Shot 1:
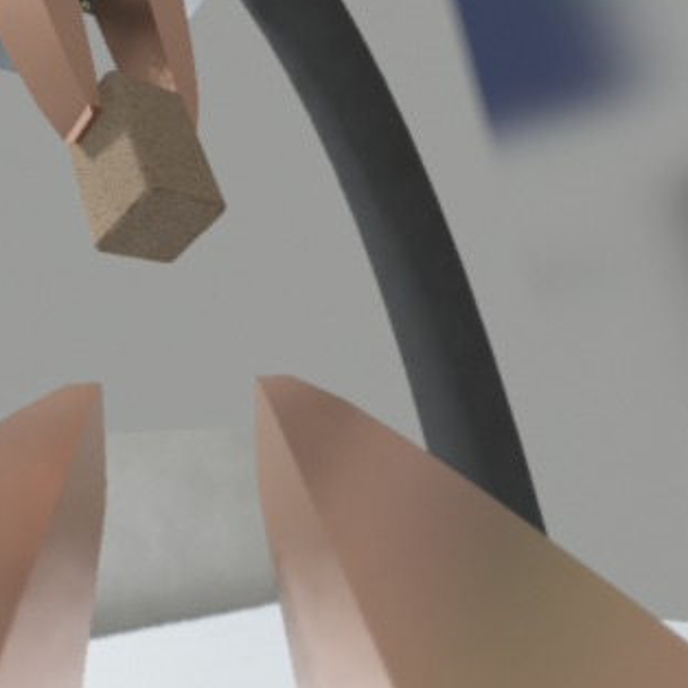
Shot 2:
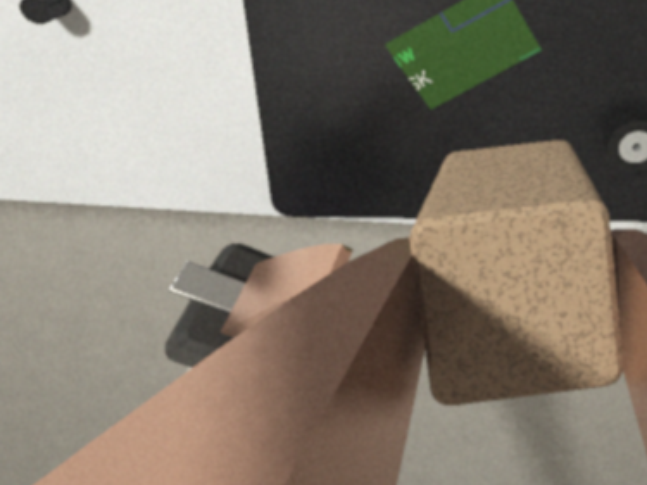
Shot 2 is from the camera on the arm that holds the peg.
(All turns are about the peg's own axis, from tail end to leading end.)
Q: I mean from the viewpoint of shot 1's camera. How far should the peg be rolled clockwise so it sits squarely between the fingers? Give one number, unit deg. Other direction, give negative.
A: -4.4
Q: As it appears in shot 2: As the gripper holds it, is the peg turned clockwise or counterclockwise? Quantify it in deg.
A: 4.4° counterclockwise
